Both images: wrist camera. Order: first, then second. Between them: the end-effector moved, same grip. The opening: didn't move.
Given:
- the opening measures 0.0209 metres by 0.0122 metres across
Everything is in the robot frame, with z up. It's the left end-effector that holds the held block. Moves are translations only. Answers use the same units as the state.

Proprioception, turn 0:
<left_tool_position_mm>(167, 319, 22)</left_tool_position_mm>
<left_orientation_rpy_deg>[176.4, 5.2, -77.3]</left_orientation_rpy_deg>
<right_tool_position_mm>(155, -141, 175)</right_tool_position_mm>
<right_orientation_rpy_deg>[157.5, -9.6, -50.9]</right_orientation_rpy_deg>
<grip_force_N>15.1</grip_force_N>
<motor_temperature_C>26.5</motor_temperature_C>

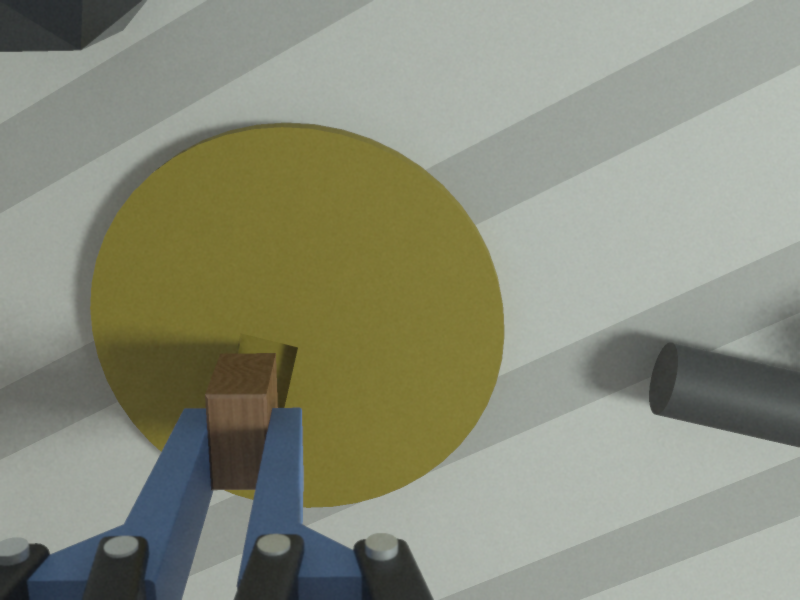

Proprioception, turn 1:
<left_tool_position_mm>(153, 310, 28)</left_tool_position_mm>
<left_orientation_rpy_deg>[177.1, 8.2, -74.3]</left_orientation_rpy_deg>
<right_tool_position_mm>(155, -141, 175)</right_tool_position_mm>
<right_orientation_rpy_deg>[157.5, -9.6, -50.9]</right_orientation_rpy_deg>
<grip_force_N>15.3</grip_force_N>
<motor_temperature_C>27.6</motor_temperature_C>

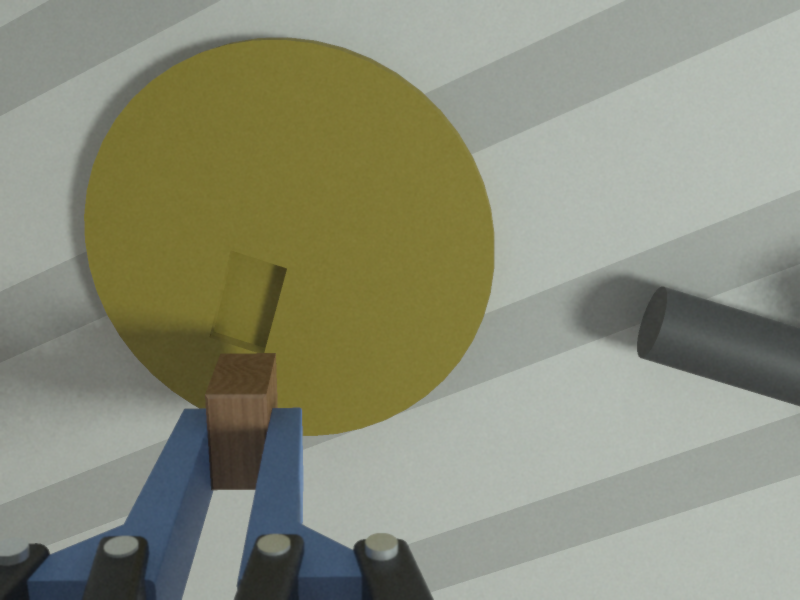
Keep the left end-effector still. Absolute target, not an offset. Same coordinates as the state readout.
(153, 310, 28)
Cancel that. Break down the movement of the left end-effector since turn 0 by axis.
(-14, -9, 6)
